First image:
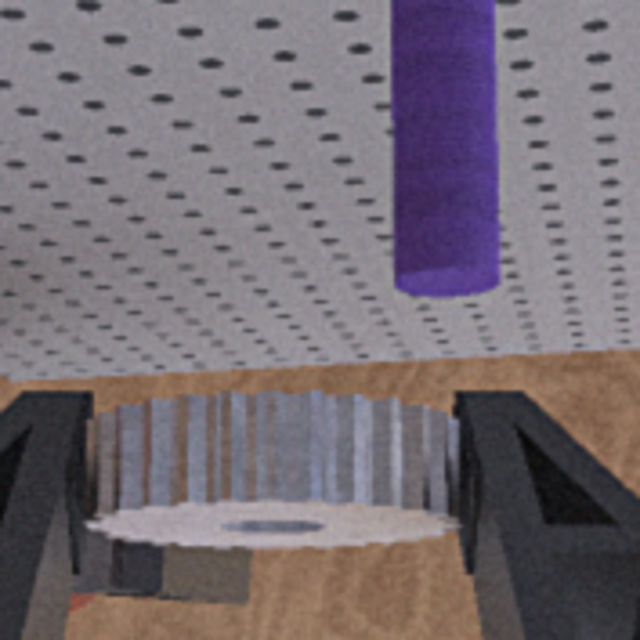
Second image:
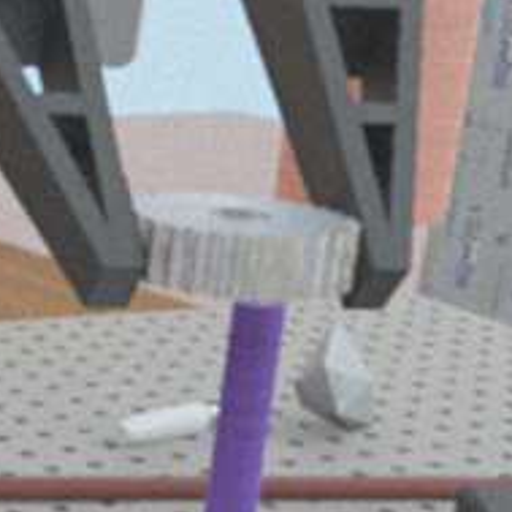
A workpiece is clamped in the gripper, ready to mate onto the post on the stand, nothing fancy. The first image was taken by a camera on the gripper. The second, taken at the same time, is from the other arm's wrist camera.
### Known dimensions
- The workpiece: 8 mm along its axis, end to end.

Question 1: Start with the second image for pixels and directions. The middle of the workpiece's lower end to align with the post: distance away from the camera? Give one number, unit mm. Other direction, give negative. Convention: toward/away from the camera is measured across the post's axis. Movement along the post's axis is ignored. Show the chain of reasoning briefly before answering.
The second image: leading end at [231, 275], post at [260, 301]
The first image: leading end at [272, 429], post at [447, 283]
Let g be the gap along the axis, d the offset away from the second image's camera, and s the offset to the right in the second image
s ≈ -4.3 mm
In the second image it looks 2.9 mm out along the axis: 0.98 g + 0.21 d = 2.9
In the first image it looks -14.2 mm across the axis (right is positive): 0.52 d + 0.85 s = -14.2
Solving: g = 7.3 mm, d = -20.3 mm
So: 20.3

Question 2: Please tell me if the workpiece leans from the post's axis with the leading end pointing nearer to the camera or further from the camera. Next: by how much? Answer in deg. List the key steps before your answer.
Leading end at [231, 275]
10 mm back along its center line: [242, 197]
If it were straight, that would be at [242, 197]
The difference has a component of 0.0 px nearer to the camera
At about 1.29 px/mm, that's 0.0 / 1.29 = 0.0 mm
Its rear end leans asin(0.0 / 10) = 0° that way
So: 0°
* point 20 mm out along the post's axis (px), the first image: [452, 562]
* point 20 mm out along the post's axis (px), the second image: [280, 157]
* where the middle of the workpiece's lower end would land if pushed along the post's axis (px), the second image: [223, 331]
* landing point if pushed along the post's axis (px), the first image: [272, 339]
